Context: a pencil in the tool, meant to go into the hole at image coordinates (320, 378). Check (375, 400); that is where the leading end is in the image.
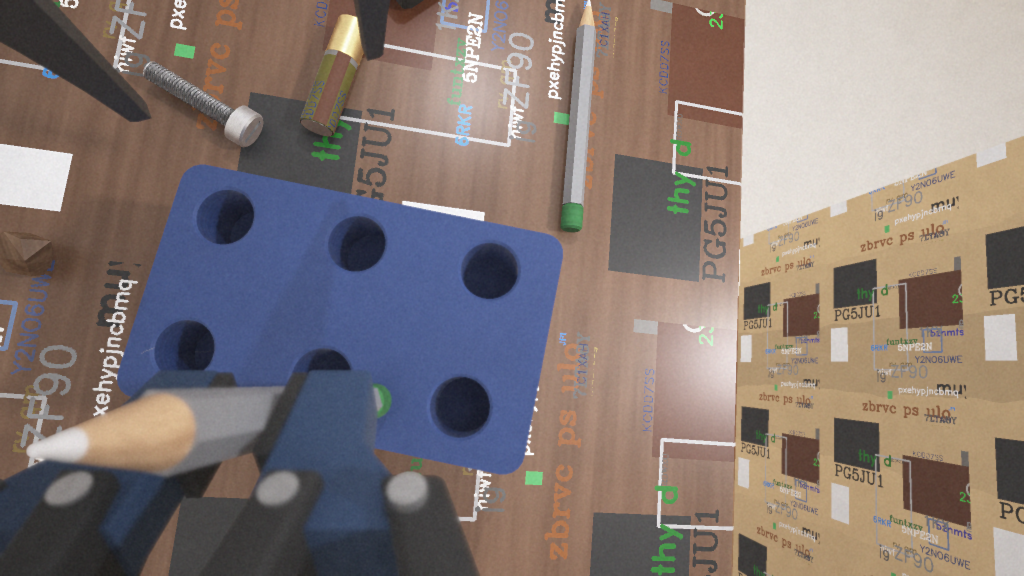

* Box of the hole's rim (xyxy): [290, 348, 350, 408]
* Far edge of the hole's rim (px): (290, 378)
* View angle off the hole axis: 18°
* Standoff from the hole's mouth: 2 mm
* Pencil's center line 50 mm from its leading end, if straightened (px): (318, 407)
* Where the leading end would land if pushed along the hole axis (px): (376, 400)
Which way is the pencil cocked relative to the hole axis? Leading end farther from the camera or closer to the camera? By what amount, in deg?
Closer, 1°
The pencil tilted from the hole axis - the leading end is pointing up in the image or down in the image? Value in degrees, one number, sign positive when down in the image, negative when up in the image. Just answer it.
0
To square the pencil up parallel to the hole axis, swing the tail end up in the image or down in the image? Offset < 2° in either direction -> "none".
none
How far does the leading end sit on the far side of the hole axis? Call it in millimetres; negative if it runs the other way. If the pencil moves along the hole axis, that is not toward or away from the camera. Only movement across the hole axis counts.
-17
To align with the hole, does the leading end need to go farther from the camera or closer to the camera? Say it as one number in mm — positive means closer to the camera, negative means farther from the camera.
-17
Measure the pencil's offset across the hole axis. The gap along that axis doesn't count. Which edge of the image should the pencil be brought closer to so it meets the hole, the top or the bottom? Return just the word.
top
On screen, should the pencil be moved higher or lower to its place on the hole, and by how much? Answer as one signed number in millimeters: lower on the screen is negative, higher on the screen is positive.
+7 mm
